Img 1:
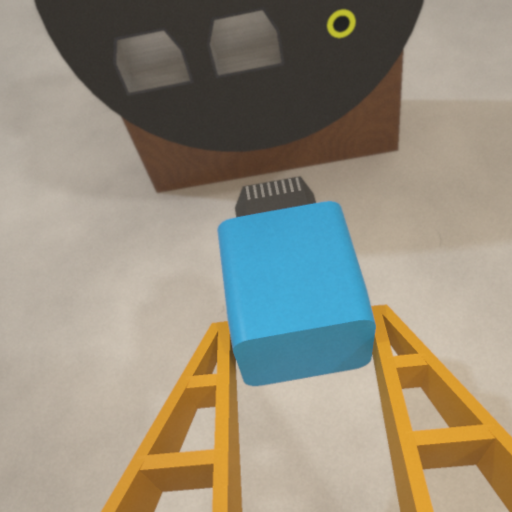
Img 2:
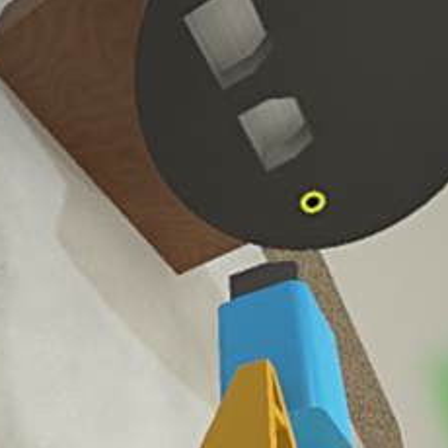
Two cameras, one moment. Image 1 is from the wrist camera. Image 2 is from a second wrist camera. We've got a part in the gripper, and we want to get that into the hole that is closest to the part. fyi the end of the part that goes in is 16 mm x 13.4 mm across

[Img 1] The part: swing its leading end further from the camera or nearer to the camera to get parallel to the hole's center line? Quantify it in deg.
further, 1.2°
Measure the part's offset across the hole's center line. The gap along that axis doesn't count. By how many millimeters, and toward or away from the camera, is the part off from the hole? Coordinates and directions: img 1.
6.4 mm away from the camera.
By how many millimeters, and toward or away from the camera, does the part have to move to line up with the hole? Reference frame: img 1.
6.4 mm toward the camera.
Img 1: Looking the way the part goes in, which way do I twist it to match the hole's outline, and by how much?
Counterclockwise, 3.2°
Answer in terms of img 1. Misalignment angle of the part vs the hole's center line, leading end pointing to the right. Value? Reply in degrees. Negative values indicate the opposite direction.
-3.8
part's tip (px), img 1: [274, 204]
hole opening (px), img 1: [244, 43]
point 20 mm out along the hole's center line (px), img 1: [248, 89]
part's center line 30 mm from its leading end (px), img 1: [301, 332]
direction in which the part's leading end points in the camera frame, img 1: [-0.14, -0.81, 0.57]
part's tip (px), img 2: [274, 287]
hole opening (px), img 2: [277, 131]
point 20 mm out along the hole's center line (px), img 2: [285, 177]
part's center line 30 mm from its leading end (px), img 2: [288, 418]
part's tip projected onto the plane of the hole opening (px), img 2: [259, 151]
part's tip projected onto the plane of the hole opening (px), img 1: [258, 65]
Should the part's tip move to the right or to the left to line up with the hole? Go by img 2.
right
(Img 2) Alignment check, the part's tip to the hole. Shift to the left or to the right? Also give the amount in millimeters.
right, 5.4 mm
